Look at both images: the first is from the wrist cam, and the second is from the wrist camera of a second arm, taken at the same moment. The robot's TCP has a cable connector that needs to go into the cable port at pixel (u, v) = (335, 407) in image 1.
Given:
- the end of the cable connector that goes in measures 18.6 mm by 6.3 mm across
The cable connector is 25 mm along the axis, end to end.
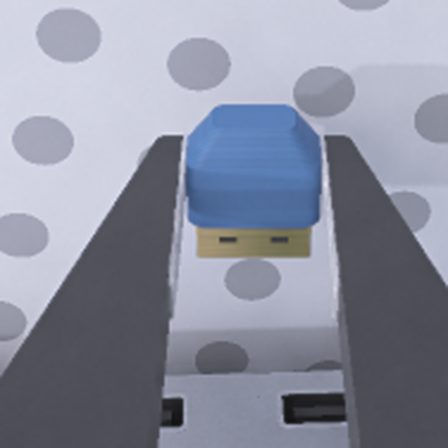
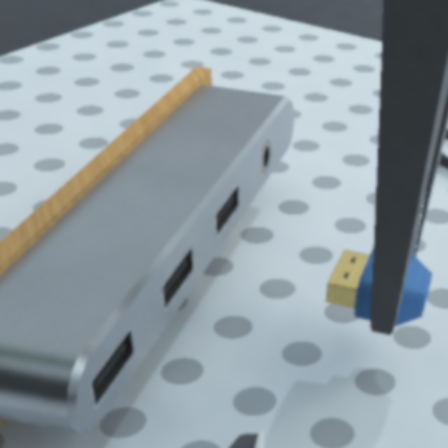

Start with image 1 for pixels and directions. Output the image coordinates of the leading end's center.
(253, 246)
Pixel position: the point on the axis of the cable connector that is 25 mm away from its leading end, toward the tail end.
(253, 117)
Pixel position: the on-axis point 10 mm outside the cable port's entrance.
(337, 368)
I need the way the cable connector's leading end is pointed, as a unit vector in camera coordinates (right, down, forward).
[0.00, 0.90, 0.43]
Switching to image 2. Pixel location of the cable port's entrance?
(178, 277)
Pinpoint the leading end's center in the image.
(334, 274)
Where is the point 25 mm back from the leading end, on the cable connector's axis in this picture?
(426, 294)
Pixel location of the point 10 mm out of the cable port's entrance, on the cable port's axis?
(216, 283)
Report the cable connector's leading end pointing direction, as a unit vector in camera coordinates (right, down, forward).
[-0.97, -0.21, 0.07]
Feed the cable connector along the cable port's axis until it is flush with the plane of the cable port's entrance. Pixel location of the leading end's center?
(199, 252)
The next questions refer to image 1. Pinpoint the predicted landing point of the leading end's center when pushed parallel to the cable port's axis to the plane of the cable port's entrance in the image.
(253, 403)
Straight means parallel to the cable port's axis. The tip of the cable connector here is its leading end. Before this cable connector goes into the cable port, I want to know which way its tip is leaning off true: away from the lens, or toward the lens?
Toward the lens
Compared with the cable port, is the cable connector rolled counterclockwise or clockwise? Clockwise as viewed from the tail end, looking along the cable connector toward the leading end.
Clockwise
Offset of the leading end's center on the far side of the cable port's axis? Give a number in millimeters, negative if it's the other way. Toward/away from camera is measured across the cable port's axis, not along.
0
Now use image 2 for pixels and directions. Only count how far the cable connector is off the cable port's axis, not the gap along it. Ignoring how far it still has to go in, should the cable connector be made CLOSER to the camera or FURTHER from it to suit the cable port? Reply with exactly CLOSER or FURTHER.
CLOSER
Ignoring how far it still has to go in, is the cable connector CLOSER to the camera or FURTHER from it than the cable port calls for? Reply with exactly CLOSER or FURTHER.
FURTHER
